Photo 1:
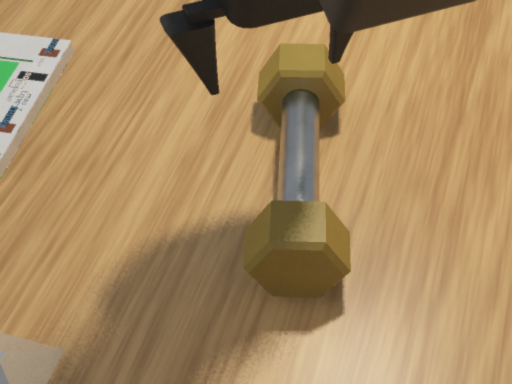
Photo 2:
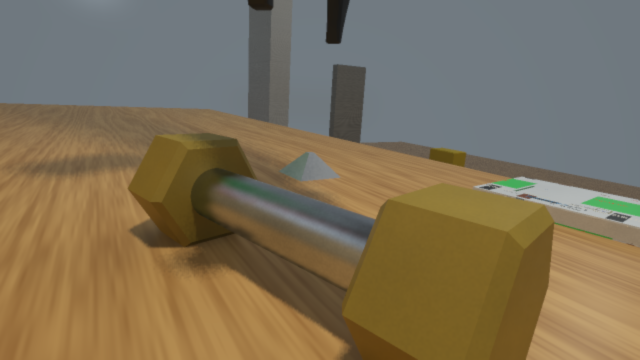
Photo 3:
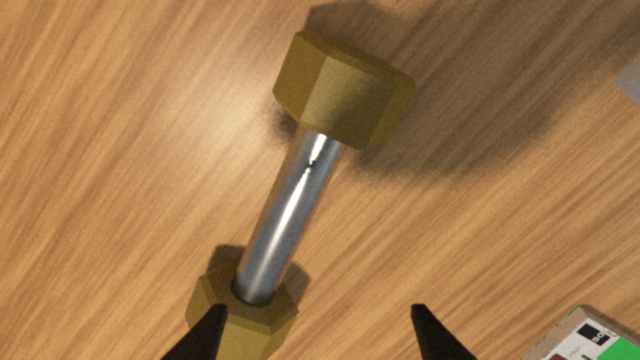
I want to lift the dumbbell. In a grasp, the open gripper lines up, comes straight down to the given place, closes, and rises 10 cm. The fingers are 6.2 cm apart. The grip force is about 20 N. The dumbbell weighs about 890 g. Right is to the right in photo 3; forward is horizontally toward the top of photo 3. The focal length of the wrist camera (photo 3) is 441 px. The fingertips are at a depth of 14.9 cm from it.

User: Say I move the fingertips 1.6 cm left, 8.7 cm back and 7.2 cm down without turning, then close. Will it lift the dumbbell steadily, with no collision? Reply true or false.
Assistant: false

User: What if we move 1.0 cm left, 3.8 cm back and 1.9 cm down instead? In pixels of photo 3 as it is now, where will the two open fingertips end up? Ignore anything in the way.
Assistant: (219, 351) and (369, 351)

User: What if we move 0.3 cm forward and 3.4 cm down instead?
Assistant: (242, 247) and (395, 247)

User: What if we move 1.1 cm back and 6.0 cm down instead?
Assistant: (253, 243) and (384, 243)

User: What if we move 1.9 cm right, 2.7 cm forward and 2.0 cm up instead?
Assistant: (276, 281) and (503, 281)
